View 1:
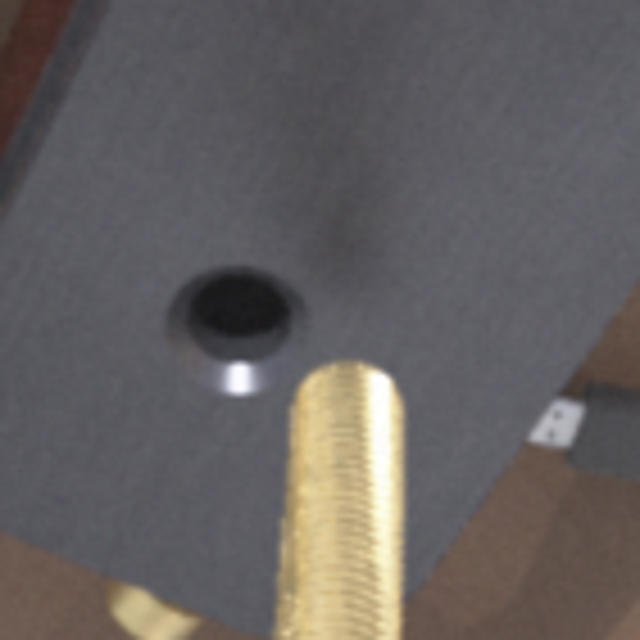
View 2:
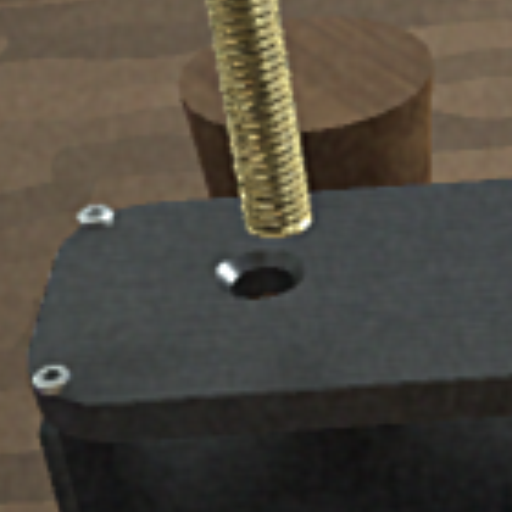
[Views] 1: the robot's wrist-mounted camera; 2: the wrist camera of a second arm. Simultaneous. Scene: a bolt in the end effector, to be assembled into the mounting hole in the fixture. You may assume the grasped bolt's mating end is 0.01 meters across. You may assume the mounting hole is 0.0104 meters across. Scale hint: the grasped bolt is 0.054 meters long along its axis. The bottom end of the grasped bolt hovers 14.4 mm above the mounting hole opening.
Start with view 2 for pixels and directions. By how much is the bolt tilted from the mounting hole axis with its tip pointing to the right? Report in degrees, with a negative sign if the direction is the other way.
0.6
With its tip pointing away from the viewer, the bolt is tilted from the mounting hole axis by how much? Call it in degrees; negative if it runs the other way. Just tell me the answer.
-1.5
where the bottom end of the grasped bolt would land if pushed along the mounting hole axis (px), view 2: [291, 304]
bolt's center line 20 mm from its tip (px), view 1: [342, 531]
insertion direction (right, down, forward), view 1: [0.02, -0.60, 0.80]
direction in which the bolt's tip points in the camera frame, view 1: [0.04, -0.60, 0.80]
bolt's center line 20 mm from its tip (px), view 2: [258, 99]
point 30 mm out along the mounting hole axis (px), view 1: [225, 504]
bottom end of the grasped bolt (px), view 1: [347, 405]
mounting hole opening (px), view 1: [238, 330]
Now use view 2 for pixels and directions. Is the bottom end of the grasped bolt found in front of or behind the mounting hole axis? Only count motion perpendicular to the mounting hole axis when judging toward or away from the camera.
in front
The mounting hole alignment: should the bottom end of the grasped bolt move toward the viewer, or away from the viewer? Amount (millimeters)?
10 mm away
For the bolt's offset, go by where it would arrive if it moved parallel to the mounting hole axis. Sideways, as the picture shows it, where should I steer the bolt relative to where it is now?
Further left
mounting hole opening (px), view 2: [260, 273]
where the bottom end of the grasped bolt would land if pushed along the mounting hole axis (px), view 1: [347, 328]
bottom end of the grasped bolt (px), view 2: [278, 223]
